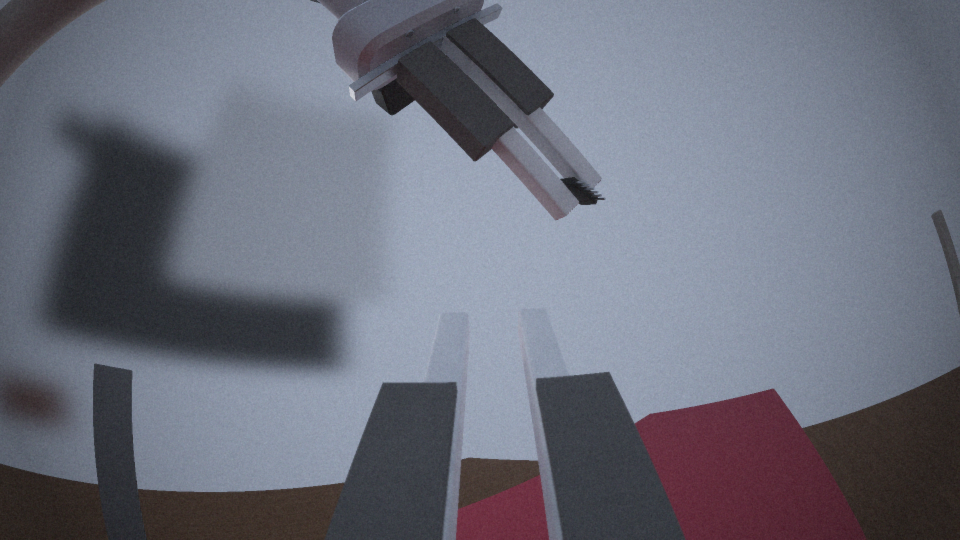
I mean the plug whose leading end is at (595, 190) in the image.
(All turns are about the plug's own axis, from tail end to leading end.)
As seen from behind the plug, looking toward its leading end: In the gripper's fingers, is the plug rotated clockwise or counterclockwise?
clockwise
